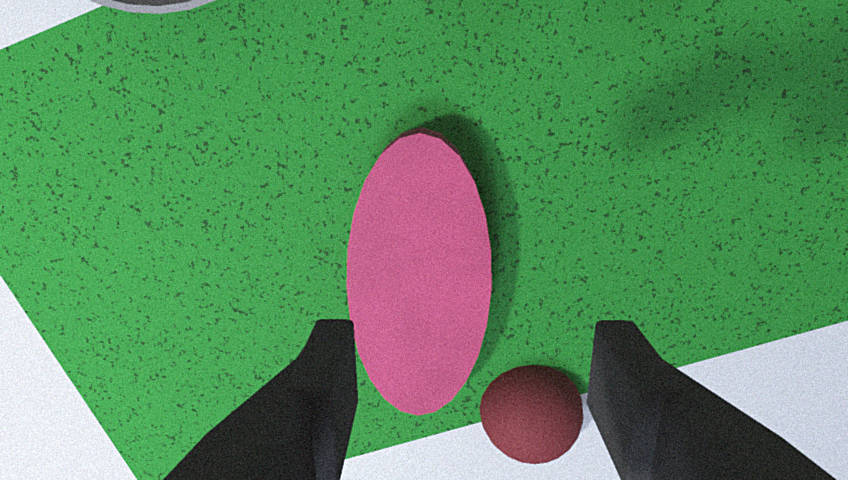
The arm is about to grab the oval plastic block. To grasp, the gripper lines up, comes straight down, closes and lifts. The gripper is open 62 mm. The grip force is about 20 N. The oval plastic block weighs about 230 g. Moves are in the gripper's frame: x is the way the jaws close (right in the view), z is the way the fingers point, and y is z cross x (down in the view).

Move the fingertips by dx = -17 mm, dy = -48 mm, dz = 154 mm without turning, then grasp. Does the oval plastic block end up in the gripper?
No

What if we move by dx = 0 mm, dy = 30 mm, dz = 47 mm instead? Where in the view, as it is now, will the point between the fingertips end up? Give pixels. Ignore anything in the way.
(461, 363)

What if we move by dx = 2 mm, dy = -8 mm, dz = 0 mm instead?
(479, 337)

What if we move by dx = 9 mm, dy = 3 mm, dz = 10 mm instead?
(502, 352)

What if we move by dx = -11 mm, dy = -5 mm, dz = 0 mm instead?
(429, 348)
